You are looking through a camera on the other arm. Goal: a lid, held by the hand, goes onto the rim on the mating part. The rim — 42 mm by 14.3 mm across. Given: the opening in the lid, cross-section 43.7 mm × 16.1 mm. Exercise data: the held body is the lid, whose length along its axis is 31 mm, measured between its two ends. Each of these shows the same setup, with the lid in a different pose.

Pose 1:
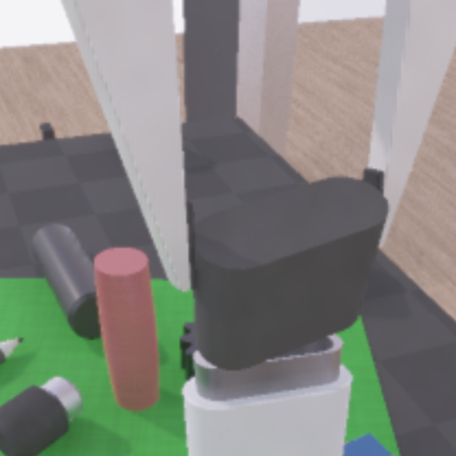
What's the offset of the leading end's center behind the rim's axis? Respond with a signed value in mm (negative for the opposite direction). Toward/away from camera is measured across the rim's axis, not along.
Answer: +0.7
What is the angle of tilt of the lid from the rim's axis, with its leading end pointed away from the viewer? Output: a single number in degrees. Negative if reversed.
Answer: +20
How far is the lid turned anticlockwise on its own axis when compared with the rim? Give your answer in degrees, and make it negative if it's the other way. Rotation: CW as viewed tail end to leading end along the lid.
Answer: +13
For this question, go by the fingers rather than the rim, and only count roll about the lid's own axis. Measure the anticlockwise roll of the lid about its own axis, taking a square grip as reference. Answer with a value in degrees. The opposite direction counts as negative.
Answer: +1
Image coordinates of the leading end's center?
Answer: (278, 324)
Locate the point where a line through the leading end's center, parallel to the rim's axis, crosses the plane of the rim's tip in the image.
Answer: (278, 347)

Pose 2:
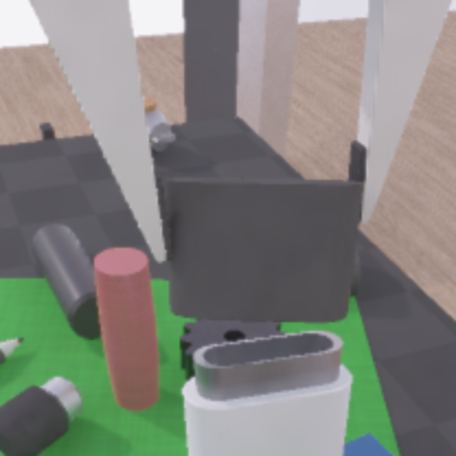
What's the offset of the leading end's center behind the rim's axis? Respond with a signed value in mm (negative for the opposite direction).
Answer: +2.7
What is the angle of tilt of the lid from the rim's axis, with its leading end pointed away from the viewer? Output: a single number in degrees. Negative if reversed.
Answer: -8
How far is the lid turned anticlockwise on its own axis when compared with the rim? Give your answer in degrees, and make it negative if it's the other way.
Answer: -19
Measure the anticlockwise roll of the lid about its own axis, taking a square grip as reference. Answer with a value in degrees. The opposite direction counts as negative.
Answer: -18
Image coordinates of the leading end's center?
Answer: (257, 311)
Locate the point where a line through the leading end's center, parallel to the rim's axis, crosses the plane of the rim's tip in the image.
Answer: (257, 344)

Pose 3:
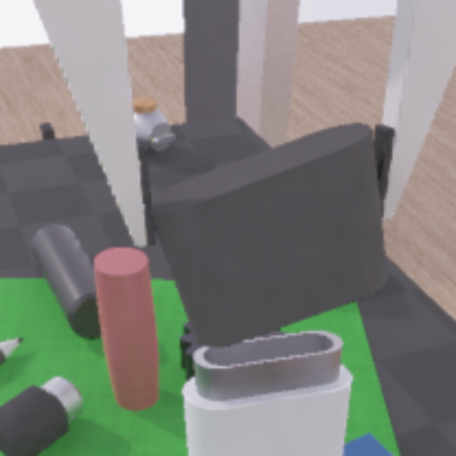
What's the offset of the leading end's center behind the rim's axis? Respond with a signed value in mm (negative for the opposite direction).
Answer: -12.7
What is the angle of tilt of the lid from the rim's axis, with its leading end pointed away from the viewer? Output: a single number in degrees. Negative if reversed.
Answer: +4
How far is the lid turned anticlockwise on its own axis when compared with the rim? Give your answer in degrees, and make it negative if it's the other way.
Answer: -5
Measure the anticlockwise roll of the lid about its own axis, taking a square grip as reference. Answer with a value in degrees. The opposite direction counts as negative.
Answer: -6
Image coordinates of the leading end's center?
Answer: (288, 305)
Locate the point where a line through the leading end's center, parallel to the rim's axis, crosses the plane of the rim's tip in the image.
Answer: (285, 370)
